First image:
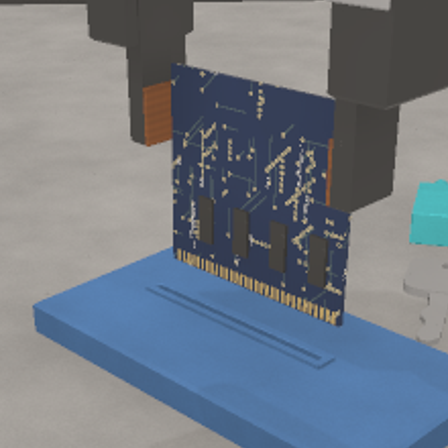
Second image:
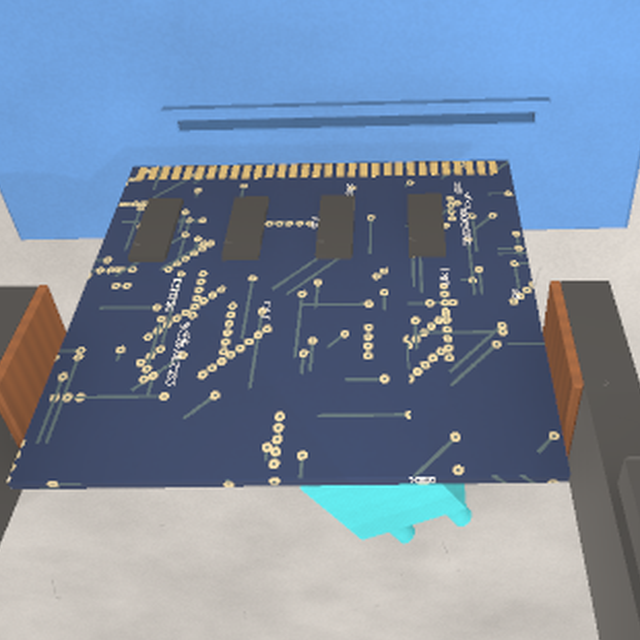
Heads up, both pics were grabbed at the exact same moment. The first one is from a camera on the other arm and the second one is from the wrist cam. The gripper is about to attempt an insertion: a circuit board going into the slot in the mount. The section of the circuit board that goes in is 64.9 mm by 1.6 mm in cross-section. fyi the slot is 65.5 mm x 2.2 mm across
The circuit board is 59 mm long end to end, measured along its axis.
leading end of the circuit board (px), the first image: (251, 289)
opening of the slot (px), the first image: (233, 318)
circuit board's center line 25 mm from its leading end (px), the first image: (254, 207)
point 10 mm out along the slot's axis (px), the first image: (233, 288)
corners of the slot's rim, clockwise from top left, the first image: (157, 286), (162, 284), (320, 355), (315, 358)
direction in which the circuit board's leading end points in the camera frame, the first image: [0.01, 0.88, 0.48]
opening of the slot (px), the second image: (355, 122)
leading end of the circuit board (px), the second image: (320, 166)
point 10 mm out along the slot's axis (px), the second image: (353, 154)
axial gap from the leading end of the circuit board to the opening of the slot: 0.0110 m
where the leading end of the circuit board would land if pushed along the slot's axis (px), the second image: (325, 130)
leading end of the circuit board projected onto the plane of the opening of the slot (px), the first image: (251, 323)

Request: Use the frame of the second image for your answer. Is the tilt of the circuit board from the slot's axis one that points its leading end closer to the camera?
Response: yes

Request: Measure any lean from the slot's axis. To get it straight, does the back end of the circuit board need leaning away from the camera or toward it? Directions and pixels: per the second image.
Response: Toward the camera

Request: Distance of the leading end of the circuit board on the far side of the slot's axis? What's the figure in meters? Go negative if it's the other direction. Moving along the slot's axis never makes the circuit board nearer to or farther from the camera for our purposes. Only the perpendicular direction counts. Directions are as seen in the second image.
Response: 0.0024

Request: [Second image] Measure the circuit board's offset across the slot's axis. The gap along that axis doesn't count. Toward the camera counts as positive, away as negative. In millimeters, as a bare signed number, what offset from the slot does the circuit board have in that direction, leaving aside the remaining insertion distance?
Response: -2.4

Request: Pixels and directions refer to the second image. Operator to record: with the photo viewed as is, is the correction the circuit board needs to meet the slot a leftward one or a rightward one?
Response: Rightward

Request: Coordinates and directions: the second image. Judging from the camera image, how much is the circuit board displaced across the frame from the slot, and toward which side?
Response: 5.4 mm toward the left

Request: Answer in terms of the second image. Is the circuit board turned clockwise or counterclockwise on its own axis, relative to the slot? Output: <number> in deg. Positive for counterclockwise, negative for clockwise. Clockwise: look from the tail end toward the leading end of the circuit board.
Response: -1
